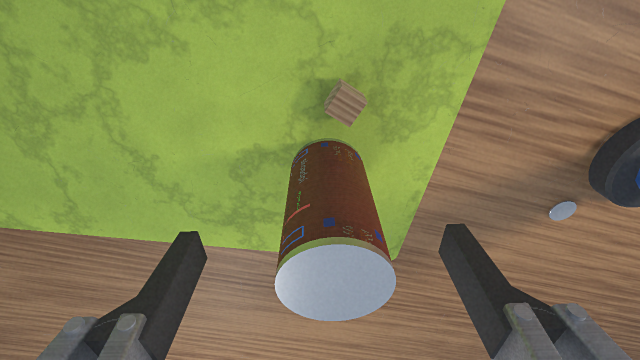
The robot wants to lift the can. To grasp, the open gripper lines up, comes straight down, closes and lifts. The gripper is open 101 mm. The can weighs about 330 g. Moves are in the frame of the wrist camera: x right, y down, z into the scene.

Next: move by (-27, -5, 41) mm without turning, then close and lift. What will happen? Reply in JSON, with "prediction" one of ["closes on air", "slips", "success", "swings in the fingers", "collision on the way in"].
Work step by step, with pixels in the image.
Open fingertips: (185, 220) and (362, 215)
Their height above the table: 96 mm
Way in: a finger hits the can at (383, 259).
Answer: {"prediction": "collision on the way in"}
